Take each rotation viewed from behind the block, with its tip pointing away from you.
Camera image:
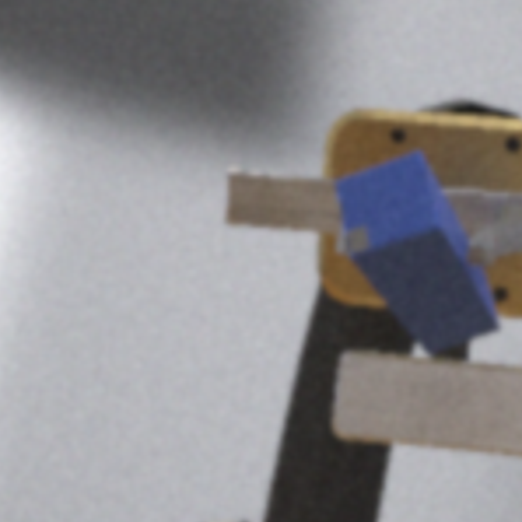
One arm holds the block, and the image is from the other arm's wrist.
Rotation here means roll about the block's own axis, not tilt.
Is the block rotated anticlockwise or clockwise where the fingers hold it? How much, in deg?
clockwise, 20°
